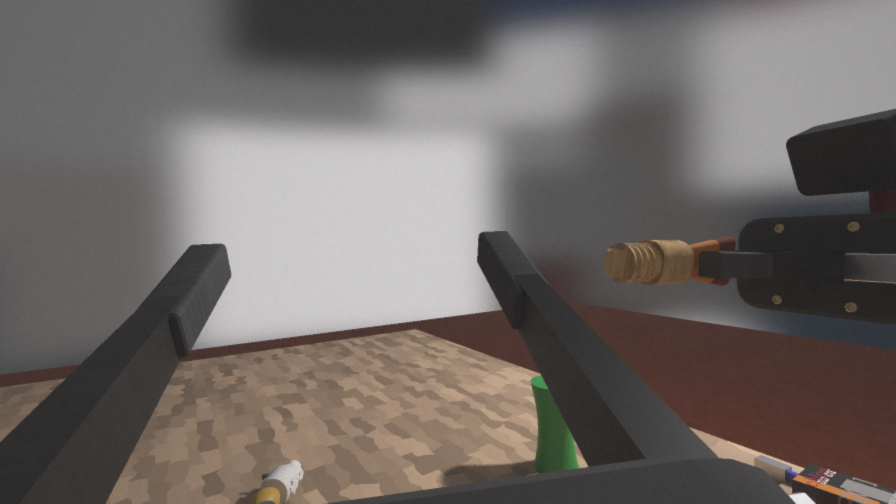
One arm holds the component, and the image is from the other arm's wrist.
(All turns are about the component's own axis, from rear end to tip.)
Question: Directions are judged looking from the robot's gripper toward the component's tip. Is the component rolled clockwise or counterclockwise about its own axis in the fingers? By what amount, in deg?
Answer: Counterclockwise, 9°
